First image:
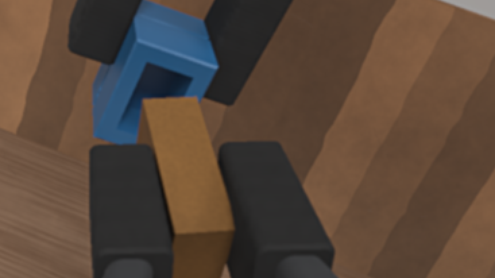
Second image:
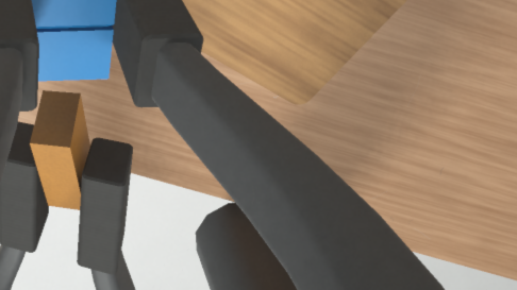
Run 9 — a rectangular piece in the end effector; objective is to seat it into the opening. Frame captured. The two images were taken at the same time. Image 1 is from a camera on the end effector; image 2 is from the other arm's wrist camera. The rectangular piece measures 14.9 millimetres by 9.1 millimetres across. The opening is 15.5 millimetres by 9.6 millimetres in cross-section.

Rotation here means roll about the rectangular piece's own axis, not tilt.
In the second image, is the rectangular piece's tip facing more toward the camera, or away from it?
Toward
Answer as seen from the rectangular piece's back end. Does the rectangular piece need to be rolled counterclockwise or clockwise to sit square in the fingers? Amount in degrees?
Counterclockwise, 3°
